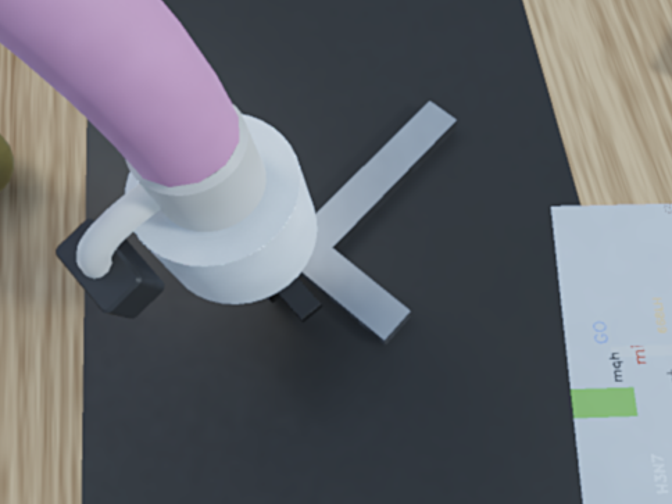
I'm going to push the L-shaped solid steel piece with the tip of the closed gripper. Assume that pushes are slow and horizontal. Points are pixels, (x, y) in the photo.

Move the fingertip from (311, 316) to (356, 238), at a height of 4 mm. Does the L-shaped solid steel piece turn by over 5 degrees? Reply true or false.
false

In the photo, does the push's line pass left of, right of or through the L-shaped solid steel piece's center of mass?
Through it

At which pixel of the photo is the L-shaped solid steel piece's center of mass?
(367, 218)
